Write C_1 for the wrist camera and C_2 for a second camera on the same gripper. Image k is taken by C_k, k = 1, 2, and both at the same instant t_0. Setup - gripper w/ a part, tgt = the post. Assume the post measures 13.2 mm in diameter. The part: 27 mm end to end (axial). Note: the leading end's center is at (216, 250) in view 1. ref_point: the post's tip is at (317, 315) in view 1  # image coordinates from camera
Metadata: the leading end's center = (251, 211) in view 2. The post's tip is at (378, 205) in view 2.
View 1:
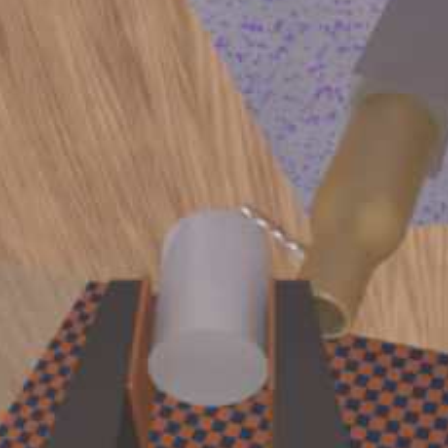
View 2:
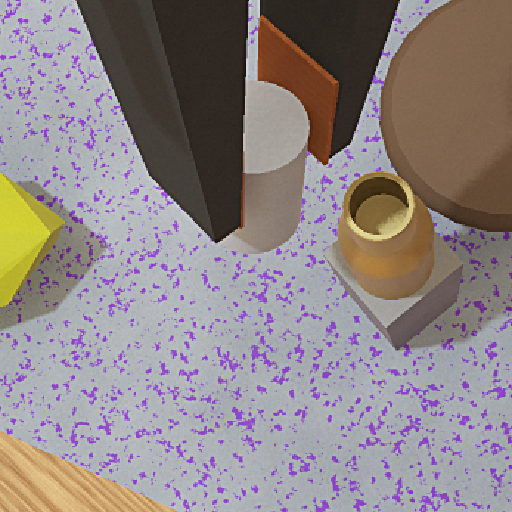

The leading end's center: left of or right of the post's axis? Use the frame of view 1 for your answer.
left
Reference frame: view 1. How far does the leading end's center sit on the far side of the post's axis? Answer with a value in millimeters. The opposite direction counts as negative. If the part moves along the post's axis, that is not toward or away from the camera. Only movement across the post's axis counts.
-9.1
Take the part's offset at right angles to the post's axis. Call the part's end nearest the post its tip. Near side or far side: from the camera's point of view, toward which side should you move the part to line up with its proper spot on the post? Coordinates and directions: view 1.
Far side
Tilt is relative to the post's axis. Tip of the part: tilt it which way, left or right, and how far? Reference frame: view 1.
17° to the right
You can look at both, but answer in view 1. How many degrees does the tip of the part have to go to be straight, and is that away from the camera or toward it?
13°, toward the camera
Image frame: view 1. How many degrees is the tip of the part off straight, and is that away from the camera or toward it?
13°, away from the camera
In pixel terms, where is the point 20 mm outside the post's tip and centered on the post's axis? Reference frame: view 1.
(280, 404)
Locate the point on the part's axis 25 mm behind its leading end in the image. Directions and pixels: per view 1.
(208, 361)
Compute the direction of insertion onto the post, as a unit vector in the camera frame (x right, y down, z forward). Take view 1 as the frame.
[0.35, -0.72, 0.60]
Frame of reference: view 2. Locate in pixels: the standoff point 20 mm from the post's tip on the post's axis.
(371, 178)
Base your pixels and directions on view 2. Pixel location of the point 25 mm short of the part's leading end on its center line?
(252, 131)
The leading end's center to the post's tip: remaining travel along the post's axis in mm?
3.3 mm
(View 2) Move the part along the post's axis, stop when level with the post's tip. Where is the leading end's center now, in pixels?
(254, 215)
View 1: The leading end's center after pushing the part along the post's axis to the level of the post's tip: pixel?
(224, 236)
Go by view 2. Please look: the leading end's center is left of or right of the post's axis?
left
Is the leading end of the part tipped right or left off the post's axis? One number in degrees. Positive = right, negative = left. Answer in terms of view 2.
-10
